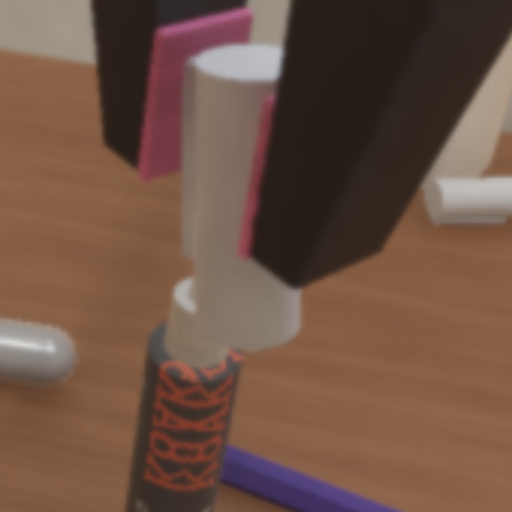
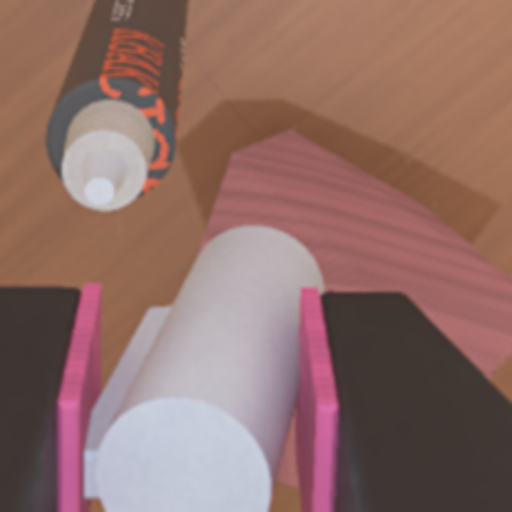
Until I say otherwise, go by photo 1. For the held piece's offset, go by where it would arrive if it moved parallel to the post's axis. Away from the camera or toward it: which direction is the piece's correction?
Away from the camera.
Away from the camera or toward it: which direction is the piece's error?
Toward the camera.
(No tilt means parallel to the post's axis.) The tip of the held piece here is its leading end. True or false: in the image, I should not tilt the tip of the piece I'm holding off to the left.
False
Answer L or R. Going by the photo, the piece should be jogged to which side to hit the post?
L
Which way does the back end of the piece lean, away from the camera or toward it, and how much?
Away from the camera, 7 degrees.
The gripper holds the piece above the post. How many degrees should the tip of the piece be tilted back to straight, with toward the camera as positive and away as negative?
-7°
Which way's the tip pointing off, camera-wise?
Toward the camera.
